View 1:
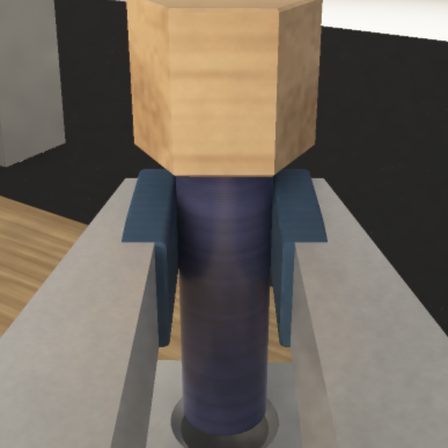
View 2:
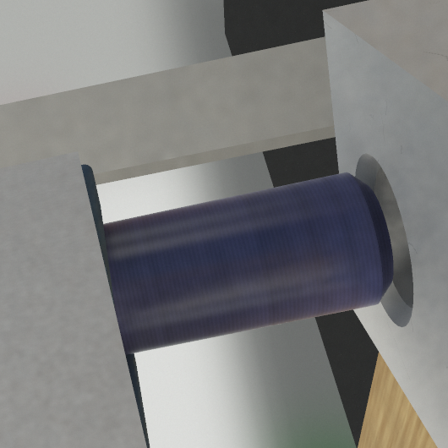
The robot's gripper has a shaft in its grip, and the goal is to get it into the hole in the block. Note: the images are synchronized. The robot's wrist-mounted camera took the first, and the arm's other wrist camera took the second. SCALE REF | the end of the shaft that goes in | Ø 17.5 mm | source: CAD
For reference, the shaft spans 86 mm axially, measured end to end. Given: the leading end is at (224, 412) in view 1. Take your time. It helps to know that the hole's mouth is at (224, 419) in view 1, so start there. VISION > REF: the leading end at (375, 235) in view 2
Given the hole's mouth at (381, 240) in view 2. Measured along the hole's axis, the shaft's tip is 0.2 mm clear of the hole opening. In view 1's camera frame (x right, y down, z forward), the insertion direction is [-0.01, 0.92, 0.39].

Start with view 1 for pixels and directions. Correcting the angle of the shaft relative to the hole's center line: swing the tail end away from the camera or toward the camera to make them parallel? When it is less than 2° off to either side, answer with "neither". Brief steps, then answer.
Leading end at (224, 412)
50 mm back along its center line: (224, 195)
If it were straight, that would be at (228, 195)
The difference has a component of 0.3 px toward the camera
At about 2.32 px/mm, that's 0.3 / 2.32 = 0.1 mm
Its tail end leans asin(0.1 / 50) = 0° that way
=> neither

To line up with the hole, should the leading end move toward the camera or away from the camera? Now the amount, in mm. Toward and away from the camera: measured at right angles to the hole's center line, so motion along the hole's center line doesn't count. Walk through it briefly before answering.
View 1: leading end at (224, 412), hole at (224, 419)
View 2: leading end at (375, 235), hole at (381, 240)
Let g be the gap along the axis, d the offset away from view 1's camera, and s the offset to the right in view 1
s ≈ -0.1 mm
In view 1 it looks 1.4 mm out along the axis: 0.73 g + 0.68 d = 1.4
In view 2 it looks 0.6 mm out along the axis: 0.97 g + 0.21 d - 0.11 s = 0.6
Solving: g = 0.2 mm, d = 1.8 mm
=> 1.8 mm toward

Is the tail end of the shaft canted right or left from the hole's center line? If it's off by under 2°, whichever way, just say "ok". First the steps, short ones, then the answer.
Leading end at (224, 412)
50 mm back along its center line: (224, 195)
If it were straight, that would be at (228, 195)
The difference has a component of 3.9 px left
At about 5.52 px/mm, that's 3.9 / 5.52 = 0.7 mm
Its tail end leans asin(0.7 / 50) = 1° that way, so its leading end points right
=> ok
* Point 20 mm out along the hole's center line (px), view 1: (226, 339)
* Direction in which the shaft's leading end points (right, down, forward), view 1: [0.00, 0.92, 0.39]
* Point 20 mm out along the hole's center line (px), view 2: (225, 270)
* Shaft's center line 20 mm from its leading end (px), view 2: (221, 266)
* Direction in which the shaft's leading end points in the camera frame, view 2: [0.97, -0.21, -0.09]
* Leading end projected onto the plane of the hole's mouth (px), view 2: (377, 234)
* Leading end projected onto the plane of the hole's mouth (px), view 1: (224, 413)
